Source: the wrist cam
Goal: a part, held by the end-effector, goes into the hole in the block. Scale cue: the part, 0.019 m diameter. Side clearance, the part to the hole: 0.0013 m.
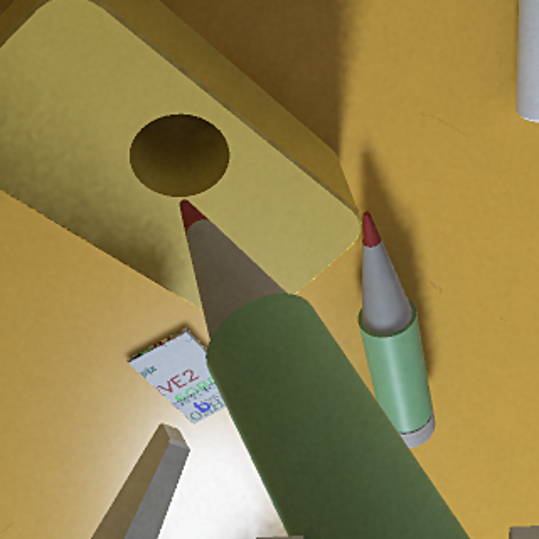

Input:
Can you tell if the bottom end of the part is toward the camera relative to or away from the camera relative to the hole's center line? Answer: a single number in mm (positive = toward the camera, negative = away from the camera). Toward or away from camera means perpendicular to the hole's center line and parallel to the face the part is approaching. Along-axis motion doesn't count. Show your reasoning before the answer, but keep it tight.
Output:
Leading end at (183, 203), hole at (180, 156)
Gap along the axis ≈ 21.1 mm
Pushed straight in, it lands at (181, 151)
Its miss has a component of 5.7 px toward the camera
Scale that way ≈ 3.87 px/mm
Offset = 5.7 / 3.87 = 1.5 mm
=> 1.5
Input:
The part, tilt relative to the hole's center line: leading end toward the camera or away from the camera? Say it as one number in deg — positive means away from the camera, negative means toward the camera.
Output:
-2
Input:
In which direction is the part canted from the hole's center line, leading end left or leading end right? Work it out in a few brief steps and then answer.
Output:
Leading end at (183, 203)
50 mm back along its center line: (284, 377)
If it were straight, that would be at (192, 392)
The difference has a component of 94.4 px right
At about 6.87 px/mm, that's 94.4 / 6.87 = 13.7 mm
Its rear end leans asin(13.7 / 50) = 16° that way, so its leading end points left
=> Left
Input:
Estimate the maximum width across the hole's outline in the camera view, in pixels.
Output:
100 px
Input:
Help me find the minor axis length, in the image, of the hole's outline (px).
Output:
83 px
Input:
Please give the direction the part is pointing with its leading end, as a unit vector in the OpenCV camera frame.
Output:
[-0.52, -0.50, 0.70]
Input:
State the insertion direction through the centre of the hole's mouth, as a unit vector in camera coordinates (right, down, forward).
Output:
[-0.27, -0.51, 0.82]
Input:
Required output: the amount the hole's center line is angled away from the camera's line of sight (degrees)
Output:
30°
